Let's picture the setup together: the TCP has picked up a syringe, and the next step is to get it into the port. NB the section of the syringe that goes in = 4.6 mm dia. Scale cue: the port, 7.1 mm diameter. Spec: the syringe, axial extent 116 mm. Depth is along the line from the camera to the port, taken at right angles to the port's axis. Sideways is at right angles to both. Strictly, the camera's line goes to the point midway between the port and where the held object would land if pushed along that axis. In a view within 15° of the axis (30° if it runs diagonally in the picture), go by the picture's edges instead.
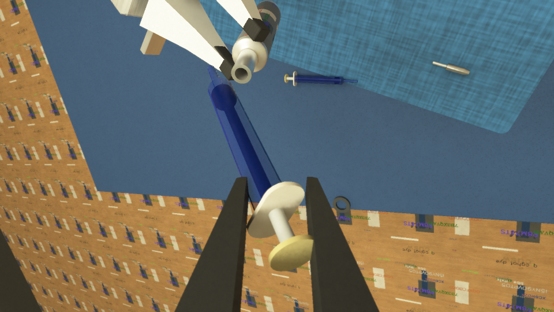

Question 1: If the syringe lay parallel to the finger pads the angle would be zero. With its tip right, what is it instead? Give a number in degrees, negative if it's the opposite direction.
-20

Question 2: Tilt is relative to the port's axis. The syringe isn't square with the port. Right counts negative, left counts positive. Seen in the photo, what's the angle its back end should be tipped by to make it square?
23°

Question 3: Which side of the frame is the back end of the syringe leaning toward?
Right

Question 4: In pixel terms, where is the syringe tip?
(210, 68)

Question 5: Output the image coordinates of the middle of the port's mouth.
(241, 74)

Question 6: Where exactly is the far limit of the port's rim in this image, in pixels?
(238, 79)

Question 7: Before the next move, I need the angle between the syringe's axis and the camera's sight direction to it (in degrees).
27

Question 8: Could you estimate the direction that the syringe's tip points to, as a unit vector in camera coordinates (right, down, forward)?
[-0.34, -0.63, 0.70]

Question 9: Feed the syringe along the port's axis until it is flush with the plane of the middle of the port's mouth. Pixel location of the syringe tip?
(211, 67)

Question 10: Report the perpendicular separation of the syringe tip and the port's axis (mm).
16.2
